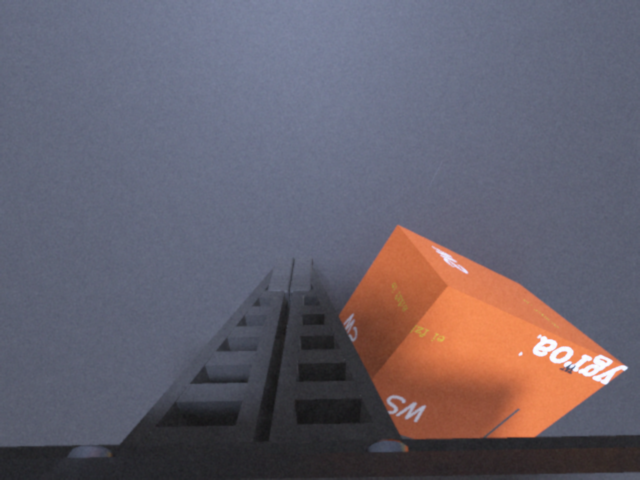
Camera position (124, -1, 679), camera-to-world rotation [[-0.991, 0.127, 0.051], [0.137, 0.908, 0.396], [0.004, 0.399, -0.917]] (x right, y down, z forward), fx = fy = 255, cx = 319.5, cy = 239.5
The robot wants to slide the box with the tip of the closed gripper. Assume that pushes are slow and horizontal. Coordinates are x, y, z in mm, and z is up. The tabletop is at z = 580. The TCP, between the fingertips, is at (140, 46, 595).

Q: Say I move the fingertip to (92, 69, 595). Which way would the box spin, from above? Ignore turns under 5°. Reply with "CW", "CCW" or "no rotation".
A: CW

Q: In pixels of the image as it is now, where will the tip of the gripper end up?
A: (422, 303)
